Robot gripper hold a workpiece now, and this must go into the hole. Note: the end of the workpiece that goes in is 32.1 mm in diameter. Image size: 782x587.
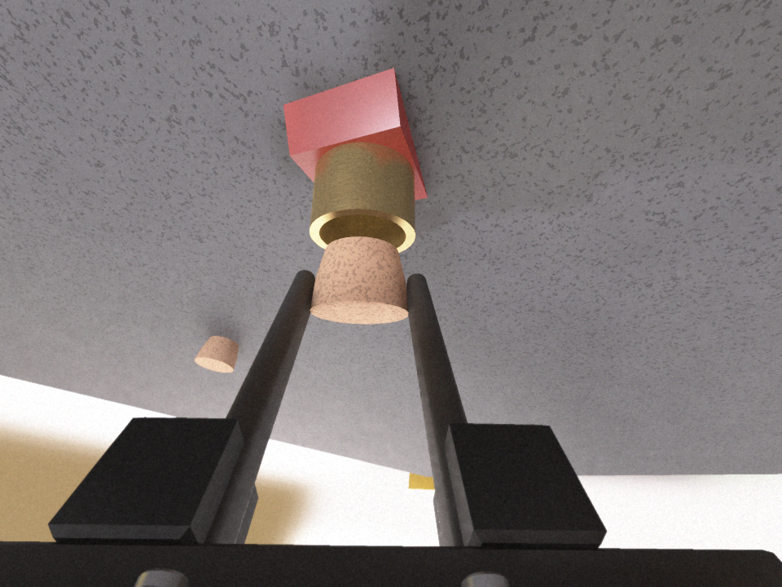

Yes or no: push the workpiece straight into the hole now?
Yes. It's lined up and straight, so slide it straight in.
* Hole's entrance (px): (362, 237)
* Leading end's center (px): (362, 253)
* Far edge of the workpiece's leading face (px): (361, 266)
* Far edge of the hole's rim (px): (362, 254)
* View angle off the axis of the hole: 63.2°
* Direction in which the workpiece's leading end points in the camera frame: [0.02, -0.96, 0.29]
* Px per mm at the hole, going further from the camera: 1.2
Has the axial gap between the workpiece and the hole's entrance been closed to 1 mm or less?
No
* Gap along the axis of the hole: 7 mm
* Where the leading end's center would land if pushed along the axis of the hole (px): (362, 237)
